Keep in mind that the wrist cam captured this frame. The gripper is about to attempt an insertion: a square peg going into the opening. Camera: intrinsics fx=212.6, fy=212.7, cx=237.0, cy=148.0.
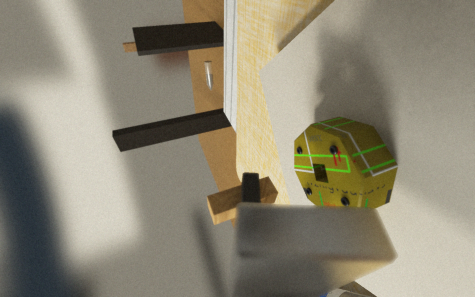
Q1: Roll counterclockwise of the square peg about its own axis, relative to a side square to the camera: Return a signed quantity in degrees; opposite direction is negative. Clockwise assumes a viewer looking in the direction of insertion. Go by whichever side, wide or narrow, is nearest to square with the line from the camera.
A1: +26
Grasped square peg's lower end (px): (271, 189)
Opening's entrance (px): (320, 172)
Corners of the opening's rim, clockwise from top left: (312, 163), (324, 164), (328, 183), (316, 180)
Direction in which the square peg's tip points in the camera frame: [0.92, -0.25, 0.29]
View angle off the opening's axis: 55°
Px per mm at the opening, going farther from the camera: 1.1
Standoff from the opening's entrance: 29.1 mm
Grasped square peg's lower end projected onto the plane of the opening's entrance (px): (320, 172)
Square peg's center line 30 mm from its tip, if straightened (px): (212, 209)
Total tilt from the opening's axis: 0°
